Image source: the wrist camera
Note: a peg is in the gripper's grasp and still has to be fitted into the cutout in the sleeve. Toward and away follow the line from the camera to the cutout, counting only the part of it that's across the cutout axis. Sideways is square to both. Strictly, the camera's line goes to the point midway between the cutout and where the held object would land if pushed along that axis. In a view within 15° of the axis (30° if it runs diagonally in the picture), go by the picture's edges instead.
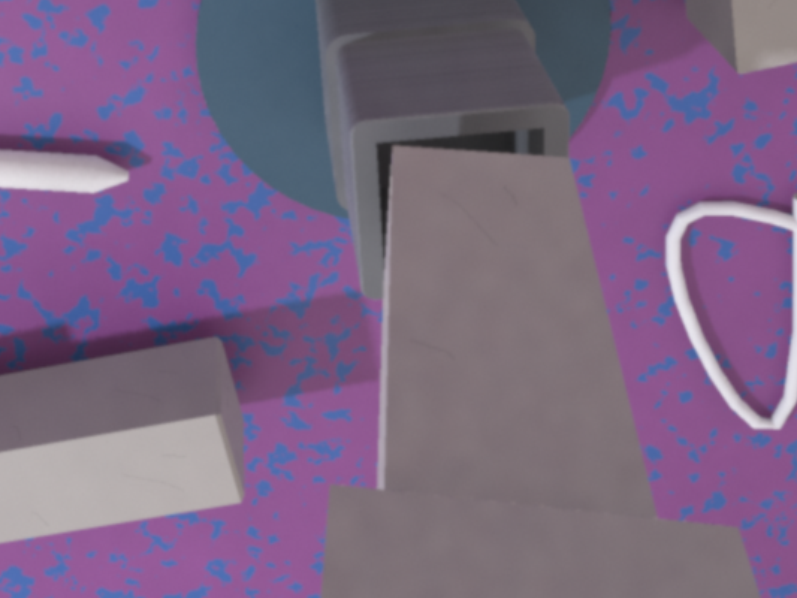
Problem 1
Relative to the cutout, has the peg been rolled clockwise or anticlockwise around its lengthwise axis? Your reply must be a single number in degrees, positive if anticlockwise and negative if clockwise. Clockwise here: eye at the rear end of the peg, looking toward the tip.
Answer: -6
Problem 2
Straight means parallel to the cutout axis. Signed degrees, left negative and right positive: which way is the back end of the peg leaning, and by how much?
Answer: -8°
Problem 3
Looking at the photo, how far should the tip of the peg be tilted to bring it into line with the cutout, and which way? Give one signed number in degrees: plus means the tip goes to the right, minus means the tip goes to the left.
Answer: -8°
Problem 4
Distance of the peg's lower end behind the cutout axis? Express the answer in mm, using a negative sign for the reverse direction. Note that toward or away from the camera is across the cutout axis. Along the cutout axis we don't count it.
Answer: -4.5
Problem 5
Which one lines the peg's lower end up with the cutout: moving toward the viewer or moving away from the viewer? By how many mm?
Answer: 4.5 mm away
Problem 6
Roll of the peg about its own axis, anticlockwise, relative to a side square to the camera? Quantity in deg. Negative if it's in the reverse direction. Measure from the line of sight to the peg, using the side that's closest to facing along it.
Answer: -9
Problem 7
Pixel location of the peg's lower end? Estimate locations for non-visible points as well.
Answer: [472, 220]
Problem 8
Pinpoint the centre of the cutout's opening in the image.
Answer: [462, 206]
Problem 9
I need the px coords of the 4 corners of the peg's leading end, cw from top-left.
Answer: [399, 148], [560, 159], [542, 289], [390, 277]
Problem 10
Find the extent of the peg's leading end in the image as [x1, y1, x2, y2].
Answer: [390, 148, 560, 289]
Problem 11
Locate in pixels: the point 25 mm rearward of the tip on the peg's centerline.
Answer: [480, 308]
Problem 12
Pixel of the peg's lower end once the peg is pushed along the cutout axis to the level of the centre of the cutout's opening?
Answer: [460, 186]
